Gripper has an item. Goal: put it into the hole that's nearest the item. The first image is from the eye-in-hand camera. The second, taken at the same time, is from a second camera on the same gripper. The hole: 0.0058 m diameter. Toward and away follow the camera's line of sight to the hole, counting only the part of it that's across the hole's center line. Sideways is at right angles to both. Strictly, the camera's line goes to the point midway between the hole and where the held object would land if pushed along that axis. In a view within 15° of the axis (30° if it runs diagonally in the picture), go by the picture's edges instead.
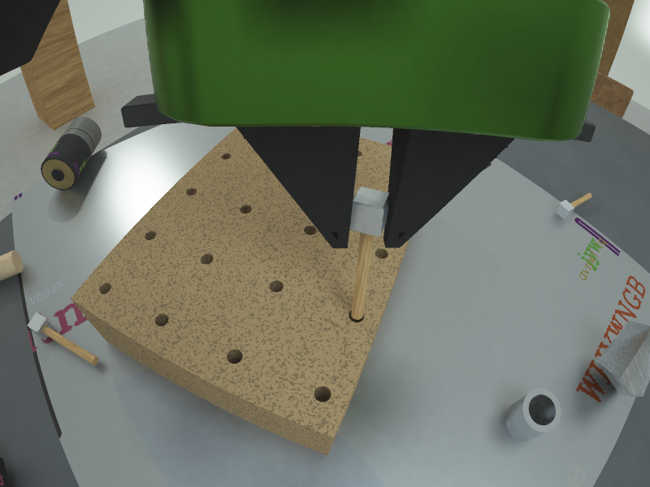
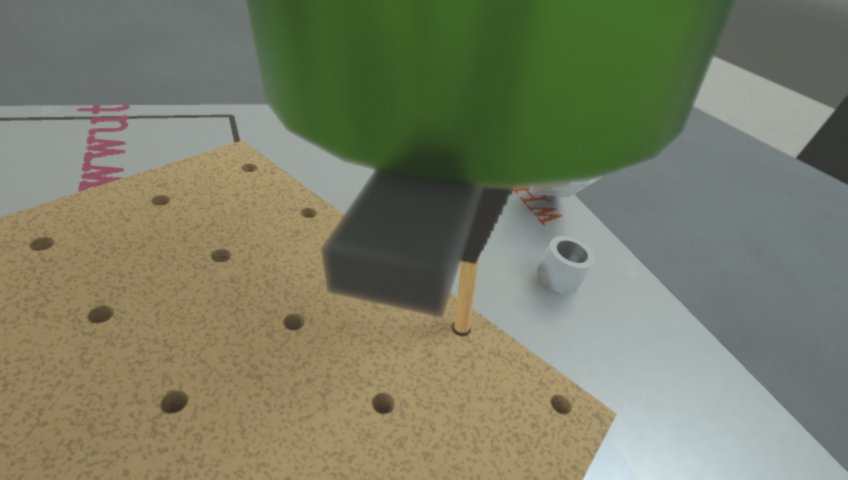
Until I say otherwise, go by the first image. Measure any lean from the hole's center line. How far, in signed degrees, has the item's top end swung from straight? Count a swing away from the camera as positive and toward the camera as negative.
+9°

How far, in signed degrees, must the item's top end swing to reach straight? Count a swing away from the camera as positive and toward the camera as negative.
-9°

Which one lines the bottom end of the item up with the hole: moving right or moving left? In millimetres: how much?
left, 0.2 mm

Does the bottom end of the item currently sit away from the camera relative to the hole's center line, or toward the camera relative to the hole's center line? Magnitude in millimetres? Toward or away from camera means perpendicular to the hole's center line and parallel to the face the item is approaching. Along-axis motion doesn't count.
toward, 0.1 mm
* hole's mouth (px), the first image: (356, 315)
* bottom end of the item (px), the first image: (357, 315)
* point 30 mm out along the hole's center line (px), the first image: (366, 268)
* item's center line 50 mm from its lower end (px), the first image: (370, 204)
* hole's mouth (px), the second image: (461, 328)
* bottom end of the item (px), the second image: (462, 326)
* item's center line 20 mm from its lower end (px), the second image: (467, 278)
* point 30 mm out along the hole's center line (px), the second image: (489, 256)
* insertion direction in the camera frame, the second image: [-0.19, 0.74, 0.64]
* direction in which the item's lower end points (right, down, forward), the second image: [-0.02, 0.78, 0.63]
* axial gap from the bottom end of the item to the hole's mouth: 0.5 mm
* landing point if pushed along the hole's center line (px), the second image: (461, 327)
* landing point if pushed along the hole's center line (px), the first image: (356, 315)
